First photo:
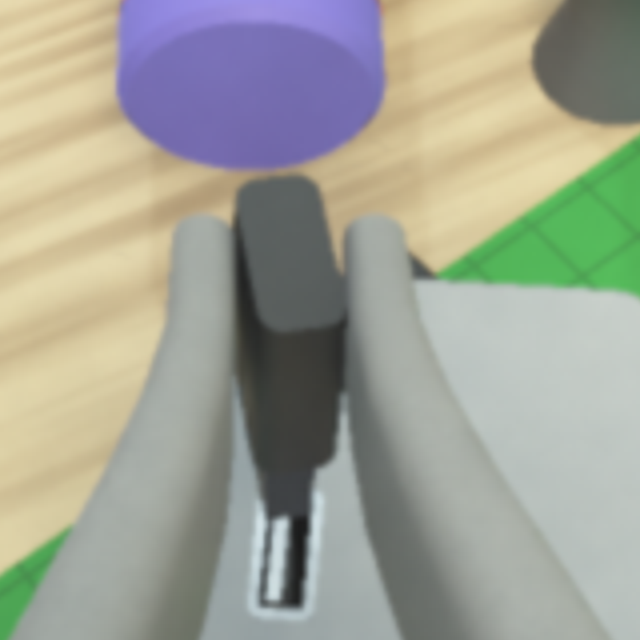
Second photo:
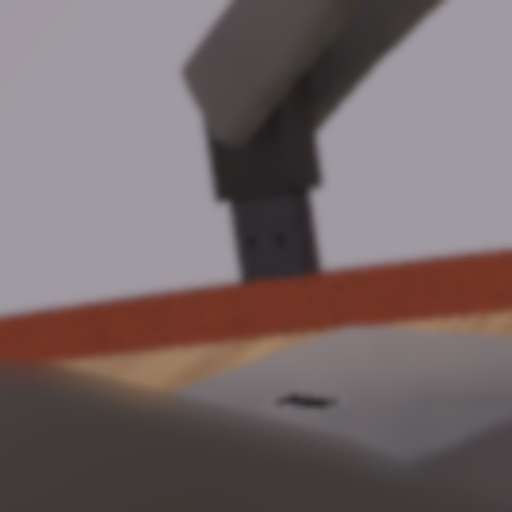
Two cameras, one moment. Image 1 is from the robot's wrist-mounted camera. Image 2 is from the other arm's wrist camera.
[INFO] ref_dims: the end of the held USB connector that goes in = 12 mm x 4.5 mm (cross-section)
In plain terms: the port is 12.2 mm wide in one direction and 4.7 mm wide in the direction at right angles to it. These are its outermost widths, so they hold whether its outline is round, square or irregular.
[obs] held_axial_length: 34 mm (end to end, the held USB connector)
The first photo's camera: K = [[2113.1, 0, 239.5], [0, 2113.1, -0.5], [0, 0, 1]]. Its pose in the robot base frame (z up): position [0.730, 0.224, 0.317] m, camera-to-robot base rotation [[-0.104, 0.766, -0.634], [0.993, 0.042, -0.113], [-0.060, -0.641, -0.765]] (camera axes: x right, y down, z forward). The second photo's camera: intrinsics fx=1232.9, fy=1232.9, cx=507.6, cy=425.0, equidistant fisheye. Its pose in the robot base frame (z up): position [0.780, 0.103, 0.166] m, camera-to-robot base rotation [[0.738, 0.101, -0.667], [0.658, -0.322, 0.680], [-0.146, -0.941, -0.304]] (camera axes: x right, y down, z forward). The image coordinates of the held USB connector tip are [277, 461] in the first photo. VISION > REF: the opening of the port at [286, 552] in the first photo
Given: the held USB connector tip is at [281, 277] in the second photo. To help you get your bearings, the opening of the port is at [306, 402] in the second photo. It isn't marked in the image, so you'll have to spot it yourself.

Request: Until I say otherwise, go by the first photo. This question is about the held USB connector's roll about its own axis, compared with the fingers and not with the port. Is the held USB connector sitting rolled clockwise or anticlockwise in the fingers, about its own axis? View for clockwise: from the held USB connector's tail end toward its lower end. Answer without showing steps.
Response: anticlockwise

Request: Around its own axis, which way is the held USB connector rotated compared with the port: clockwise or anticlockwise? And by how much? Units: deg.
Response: anticlockwise, 15°

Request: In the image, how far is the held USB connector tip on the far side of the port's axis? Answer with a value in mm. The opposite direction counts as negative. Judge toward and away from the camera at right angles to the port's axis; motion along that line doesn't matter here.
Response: 0

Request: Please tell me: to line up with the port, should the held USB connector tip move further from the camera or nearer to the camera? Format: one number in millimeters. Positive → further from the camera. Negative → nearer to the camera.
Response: 0

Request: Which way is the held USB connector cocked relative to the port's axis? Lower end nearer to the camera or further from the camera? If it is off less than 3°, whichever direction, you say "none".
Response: none

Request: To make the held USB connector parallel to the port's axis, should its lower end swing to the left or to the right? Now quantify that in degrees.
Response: right, 5°

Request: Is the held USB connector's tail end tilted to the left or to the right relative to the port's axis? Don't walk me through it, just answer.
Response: right
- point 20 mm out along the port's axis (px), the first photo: [276, 457]
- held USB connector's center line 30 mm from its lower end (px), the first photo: [288, 280]
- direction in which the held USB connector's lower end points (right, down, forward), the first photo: [-0.02, 0.67, 0.75]
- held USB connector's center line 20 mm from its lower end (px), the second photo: [261, 141]
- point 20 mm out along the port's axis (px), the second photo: [280, 271]
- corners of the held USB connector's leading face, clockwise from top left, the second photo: [240, 283], [258, 278], [323, 272], [304, 277]
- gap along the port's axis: 19 mm
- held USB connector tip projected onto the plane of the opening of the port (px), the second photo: [305, 402]
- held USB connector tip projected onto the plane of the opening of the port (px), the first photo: [286, 551]

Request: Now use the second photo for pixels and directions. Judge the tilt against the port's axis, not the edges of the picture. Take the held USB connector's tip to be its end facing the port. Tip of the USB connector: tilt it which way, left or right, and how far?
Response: 2° to the right

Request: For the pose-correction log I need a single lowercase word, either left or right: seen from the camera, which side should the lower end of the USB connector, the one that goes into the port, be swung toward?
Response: right
